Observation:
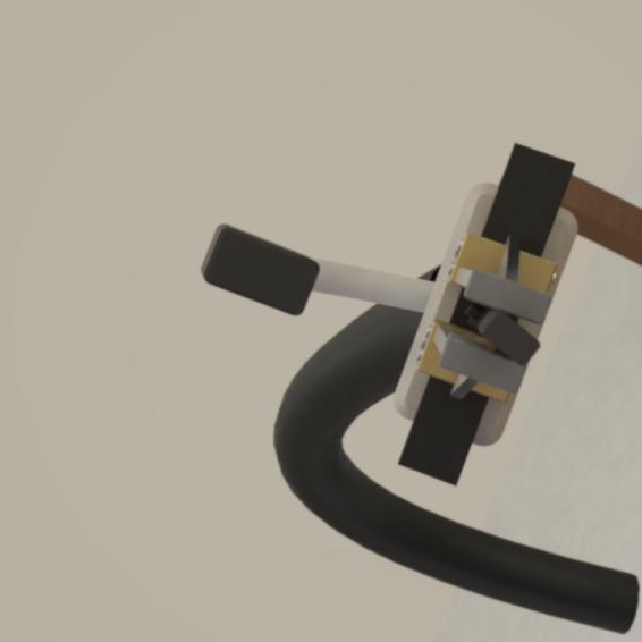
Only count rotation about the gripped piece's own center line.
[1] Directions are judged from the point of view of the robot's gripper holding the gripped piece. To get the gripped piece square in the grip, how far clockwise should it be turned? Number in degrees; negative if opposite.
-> 20
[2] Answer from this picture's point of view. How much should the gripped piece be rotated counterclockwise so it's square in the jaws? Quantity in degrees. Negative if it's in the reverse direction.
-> 20
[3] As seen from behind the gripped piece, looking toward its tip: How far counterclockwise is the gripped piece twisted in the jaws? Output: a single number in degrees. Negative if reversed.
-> 20
